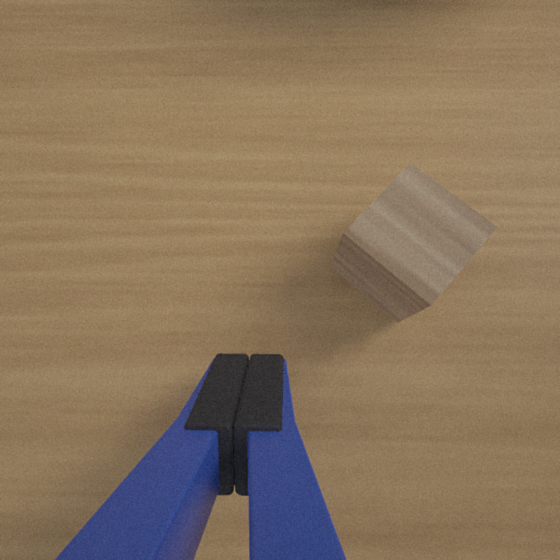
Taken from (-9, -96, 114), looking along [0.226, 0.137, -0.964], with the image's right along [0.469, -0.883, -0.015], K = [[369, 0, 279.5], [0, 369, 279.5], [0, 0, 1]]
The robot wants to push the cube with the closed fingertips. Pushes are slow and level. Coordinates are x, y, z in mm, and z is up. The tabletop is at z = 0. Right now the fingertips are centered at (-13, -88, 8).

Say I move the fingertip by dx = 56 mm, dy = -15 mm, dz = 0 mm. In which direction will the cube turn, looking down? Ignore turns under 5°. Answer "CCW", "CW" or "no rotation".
CW

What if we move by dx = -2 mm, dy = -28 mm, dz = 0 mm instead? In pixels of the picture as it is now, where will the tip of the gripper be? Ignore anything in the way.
(339, 438)

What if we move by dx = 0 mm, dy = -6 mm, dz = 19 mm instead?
(266, 393)

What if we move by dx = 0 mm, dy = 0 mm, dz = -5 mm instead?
(250, 381)
